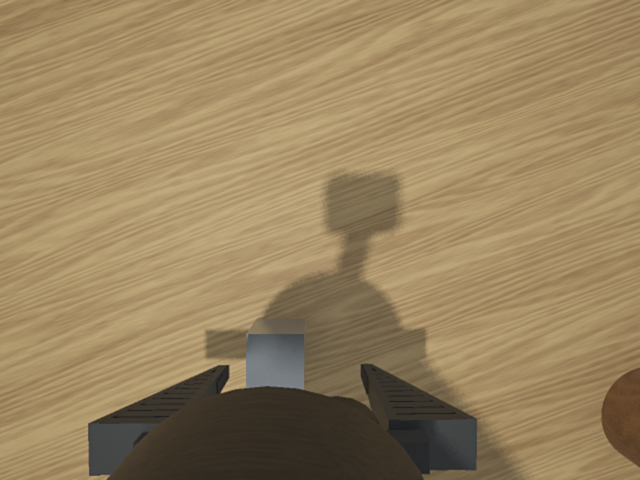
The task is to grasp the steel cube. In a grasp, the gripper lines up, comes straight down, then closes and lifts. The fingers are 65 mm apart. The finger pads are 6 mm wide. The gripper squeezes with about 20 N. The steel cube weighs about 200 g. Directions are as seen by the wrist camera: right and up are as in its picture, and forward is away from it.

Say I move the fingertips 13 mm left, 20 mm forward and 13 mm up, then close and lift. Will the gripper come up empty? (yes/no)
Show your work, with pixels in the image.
Open fingertips: (215, 333) and (332, 332)
Their height above the table: 15 mm
Way in: clear.
The fingers overlap it by 15 mm from their tips.
Width at the pads: 29 mm
Once gripped, the pads press on it head-on.
Weight: about 200 g
Center of mass: (278, 352), 11 mm horizontally from the middle of where it's gripped
The pads can hold that.
Answer: no

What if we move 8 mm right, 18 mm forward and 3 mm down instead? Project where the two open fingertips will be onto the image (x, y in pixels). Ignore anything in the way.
(253, 362) and (371, 361)

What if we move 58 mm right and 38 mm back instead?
(354, 411) and (524, 409)

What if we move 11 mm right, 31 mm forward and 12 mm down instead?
(262, 370) and (372, 368)

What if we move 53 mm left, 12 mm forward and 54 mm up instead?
(135, 260) and (257, 260)

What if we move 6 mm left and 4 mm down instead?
(217, 380) and (348, 378)
